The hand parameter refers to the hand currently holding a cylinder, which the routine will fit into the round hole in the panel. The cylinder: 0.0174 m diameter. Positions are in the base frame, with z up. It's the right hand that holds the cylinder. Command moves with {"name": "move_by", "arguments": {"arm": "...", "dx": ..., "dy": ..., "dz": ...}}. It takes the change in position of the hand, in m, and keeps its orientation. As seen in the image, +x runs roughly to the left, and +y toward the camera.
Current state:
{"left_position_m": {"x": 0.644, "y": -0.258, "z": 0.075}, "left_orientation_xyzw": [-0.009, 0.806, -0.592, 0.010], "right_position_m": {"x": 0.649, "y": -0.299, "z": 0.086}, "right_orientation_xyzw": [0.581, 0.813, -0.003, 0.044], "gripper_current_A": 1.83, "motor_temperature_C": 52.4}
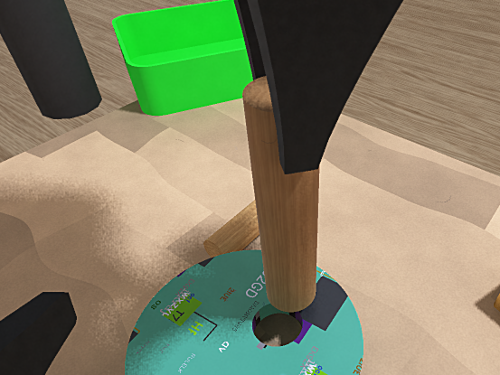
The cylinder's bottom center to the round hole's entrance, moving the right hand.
{"name": "move_by", "arguments": {"arm": "right", "dx": 0.005, "dy": 0.009, "dz": -0.007}}
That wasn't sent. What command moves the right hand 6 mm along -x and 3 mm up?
{"name": "move_by", "arguments": {"arm": "right", "dx": -0.006, "dy": 0.000, "dz": 0.003}}
